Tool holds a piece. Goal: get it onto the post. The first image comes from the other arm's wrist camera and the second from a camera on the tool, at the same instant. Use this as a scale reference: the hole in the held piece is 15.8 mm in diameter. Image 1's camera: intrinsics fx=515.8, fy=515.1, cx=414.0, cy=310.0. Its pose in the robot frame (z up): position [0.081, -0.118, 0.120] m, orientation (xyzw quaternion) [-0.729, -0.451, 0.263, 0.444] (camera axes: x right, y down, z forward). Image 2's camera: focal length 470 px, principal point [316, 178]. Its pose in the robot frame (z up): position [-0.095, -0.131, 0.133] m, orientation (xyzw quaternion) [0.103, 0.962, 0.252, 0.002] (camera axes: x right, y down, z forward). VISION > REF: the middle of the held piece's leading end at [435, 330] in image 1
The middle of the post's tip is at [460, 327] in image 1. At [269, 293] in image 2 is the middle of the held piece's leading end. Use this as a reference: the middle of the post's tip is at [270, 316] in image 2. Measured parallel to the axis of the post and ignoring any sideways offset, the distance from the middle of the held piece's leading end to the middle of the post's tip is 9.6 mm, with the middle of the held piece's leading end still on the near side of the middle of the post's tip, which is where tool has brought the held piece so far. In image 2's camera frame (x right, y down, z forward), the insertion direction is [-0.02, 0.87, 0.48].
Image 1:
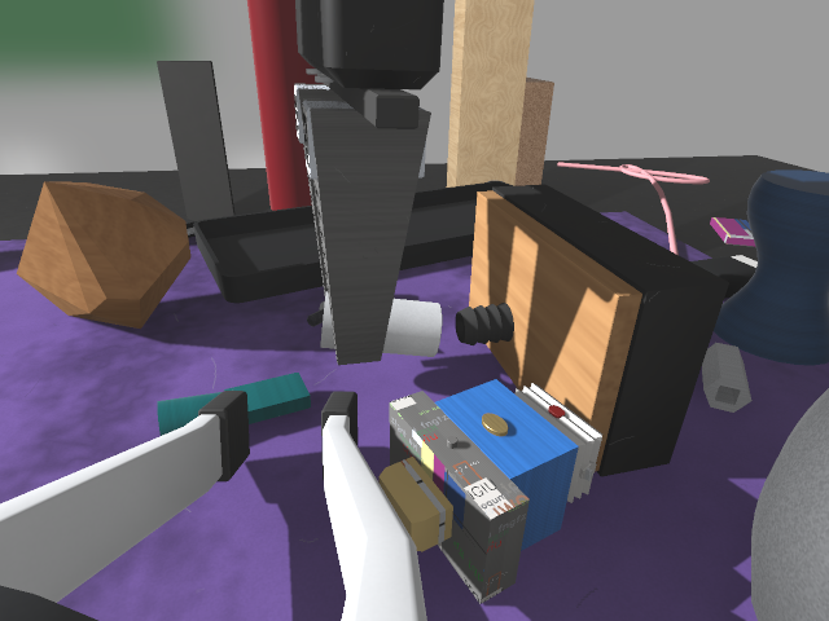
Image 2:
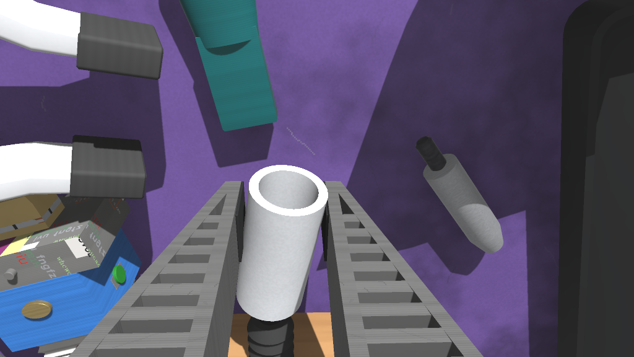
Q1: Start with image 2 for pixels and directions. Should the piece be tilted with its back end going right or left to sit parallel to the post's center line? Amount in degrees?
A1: Left, 8 degrees

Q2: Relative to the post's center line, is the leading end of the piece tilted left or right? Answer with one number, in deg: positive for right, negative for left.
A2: -8

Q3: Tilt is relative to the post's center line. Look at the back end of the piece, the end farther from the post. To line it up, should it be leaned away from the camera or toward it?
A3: Away

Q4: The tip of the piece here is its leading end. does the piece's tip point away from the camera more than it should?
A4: yes
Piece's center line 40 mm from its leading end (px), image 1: [329, 320]
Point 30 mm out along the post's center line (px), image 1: [383, 336]
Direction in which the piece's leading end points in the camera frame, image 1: [0.98, 0.10, 0.16]
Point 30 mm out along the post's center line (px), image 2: [267, 240]
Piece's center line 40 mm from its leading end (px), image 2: [287, 195]
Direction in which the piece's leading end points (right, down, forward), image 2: [-0.18, 0.78, 0.59]
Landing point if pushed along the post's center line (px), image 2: [270, 316]
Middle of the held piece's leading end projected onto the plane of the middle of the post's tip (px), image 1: [460, 327]
